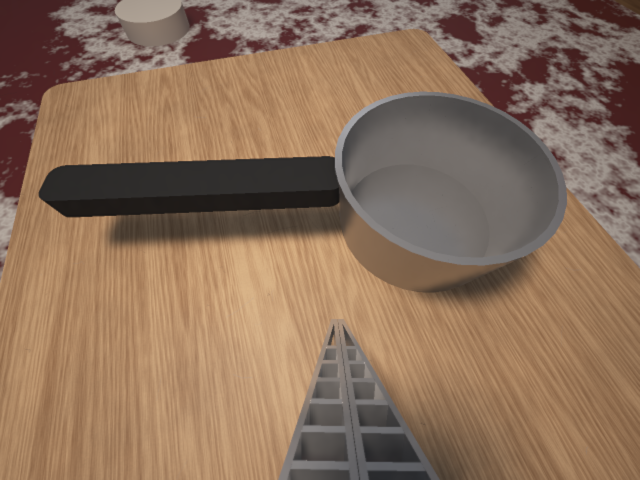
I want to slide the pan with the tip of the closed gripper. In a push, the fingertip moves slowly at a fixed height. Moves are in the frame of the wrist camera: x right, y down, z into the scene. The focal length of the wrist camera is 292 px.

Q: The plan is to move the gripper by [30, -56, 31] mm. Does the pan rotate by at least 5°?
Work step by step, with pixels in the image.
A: The push goes from [337, 322] to [382, 217].
In the image, it goes mostly up.
The center of mass is at [404, 201]. Projected to the push's height, it's at [399, 213].
The push's line passes left of the center of mass.
Pushing up, left of the center of mass, turns it clockwise.
Answer: Yes
